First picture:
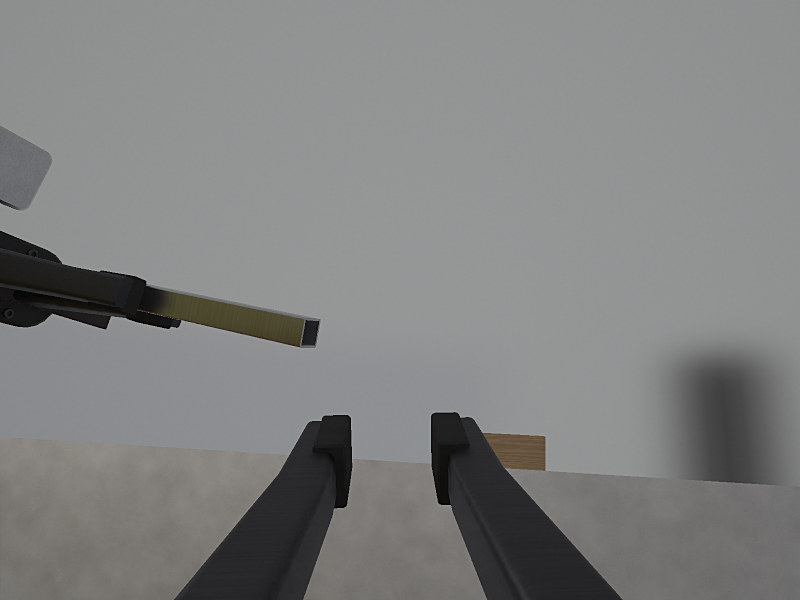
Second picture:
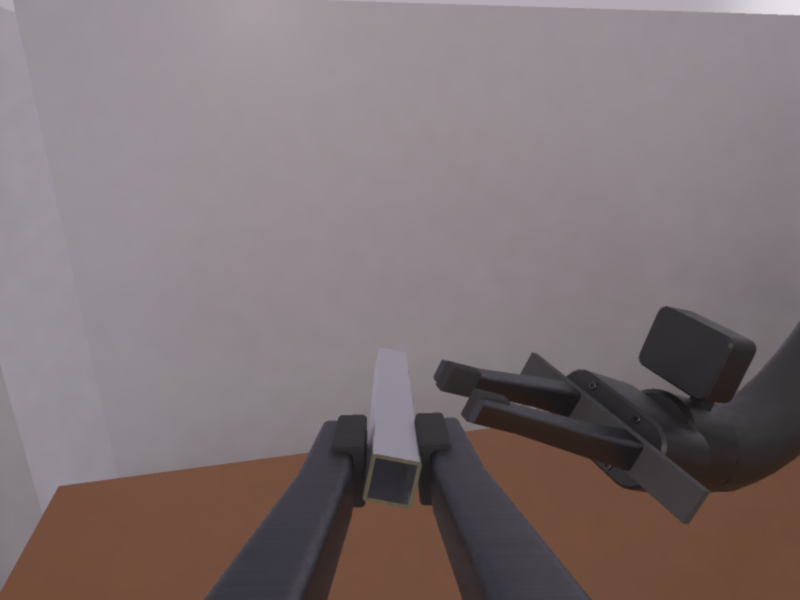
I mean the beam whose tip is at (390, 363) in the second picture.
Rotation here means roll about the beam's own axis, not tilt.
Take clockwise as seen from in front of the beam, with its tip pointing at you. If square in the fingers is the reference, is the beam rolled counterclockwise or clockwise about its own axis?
Counterclockwise
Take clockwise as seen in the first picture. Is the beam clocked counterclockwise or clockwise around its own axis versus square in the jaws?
Counterclockwise
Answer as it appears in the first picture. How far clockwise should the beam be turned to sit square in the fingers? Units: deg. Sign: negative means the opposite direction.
13
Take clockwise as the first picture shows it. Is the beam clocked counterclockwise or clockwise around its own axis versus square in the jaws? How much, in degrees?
Counterclockwise, 13 deg
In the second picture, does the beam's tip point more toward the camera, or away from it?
Away
